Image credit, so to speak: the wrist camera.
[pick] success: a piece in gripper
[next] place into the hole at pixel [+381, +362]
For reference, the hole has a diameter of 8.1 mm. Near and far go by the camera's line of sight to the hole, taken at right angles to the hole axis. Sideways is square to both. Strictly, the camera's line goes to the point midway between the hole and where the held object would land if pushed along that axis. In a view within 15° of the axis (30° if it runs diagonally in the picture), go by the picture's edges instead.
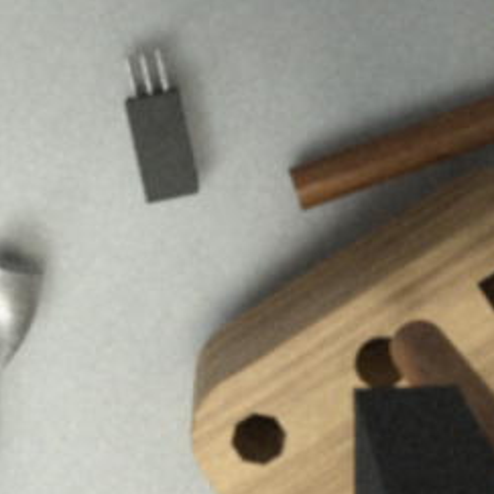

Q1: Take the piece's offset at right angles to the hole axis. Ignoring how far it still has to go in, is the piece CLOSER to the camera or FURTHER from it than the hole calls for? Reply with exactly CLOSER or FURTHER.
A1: CLOSER
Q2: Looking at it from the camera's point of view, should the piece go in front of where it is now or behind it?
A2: behind
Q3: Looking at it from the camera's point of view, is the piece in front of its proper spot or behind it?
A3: front
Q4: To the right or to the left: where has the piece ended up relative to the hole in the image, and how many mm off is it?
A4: To the right, 5.5 mm
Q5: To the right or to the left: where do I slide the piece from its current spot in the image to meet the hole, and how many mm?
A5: To the left, 5.5 mm
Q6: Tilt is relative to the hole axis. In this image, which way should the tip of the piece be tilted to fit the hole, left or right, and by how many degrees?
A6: Right, 3 degrees
